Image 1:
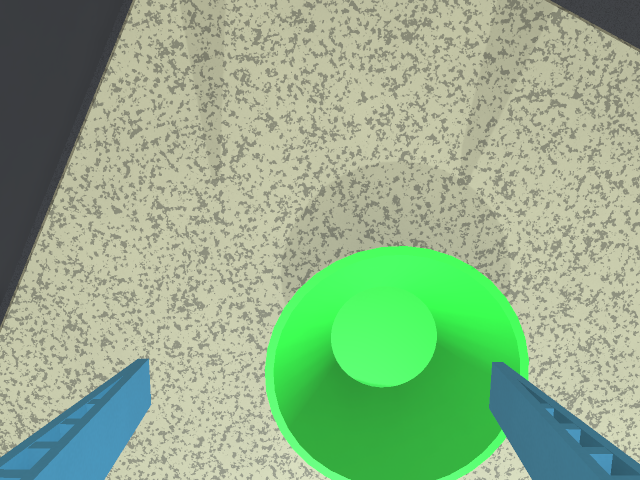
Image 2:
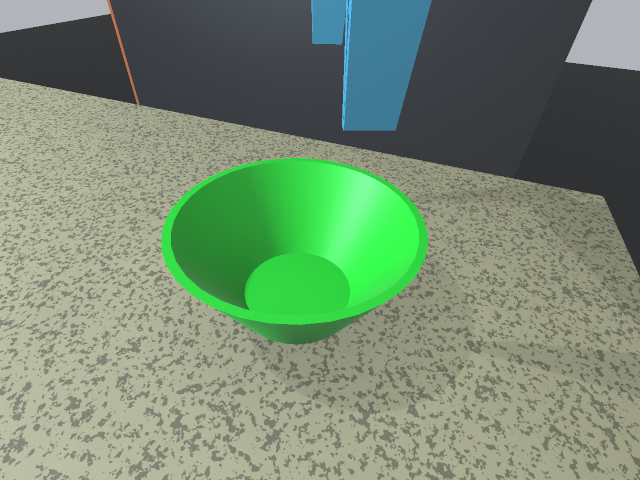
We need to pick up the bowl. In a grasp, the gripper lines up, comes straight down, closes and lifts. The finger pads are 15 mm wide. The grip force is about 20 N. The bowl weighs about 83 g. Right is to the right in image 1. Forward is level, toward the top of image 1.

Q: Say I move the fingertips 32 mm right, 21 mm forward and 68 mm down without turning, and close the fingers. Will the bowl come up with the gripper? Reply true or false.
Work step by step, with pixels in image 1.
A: Open fingertips: [275, 265] and [517, 267]
Their height above the table: 28 mm
Way in: clear.
The fingers overlap it by 19 mm from their tips.
They meet a corner or a slope.
That's too steep for friction to hold.
Answer: false
